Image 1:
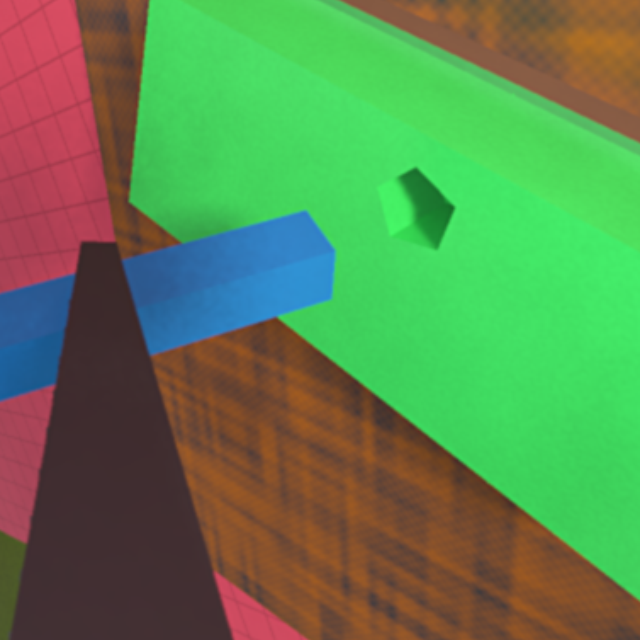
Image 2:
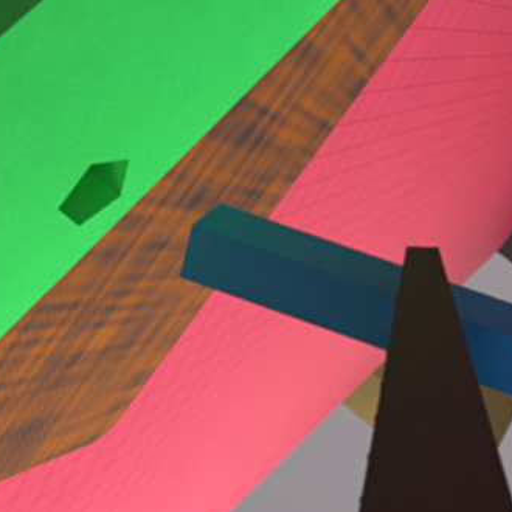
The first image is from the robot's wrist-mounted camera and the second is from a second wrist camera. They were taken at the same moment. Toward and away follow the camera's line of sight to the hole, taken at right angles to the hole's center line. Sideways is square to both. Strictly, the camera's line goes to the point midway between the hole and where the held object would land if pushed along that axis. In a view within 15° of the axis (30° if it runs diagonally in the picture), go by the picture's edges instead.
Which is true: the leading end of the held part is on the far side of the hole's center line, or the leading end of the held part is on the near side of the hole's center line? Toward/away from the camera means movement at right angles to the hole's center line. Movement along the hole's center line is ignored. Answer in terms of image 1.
Far side
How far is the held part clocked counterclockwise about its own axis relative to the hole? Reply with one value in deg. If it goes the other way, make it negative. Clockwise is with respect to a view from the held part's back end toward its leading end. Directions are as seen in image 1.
11
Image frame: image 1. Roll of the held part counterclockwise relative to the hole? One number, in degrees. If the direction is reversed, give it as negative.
11
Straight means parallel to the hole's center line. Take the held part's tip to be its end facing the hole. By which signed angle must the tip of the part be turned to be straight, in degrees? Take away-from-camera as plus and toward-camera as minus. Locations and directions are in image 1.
+14°
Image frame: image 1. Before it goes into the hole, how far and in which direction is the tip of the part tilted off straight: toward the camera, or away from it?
14° toward the camera
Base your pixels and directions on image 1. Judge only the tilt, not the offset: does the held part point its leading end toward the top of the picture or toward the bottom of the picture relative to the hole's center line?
Down
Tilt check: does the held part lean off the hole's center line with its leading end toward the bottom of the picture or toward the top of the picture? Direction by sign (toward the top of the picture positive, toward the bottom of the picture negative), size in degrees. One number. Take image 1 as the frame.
-13
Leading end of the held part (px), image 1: (311, 256)
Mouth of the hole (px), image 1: (414, 209)
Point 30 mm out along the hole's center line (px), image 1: (274, 293)
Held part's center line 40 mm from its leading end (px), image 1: (27, 338)
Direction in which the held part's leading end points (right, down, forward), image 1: [0.93, -0.25, 0.28]
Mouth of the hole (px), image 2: (96, 191)
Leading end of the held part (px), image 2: (203, 245)
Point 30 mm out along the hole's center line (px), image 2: (254, 319)
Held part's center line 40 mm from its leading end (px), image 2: (472, 339)
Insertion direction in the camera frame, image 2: [-0.79, -0.61, 0.09]
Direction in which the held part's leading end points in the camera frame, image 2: [-0.94, -0.32, 0.08]
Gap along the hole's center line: 18.0 mm
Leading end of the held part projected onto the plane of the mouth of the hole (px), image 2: (108, 168)
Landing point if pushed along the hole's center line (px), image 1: (390, 210)
